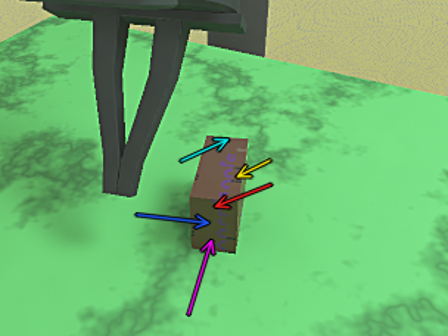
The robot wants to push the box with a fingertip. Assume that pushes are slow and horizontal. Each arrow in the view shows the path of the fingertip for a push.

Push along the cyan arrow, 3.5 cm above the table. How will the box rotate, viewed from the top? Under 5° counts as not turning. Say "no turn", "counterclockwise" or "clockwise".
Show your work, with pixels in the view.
The push goes from [181, 161] to [227, 139].
In the view, it goes mostly right.
The center of mass is at [220, 192]. Projected to the push's height, it's at [220, 176].
The push's line passes above the center of mass.
Pushing right, above the center of mass, turns it clockwise.
Answer: clockwise
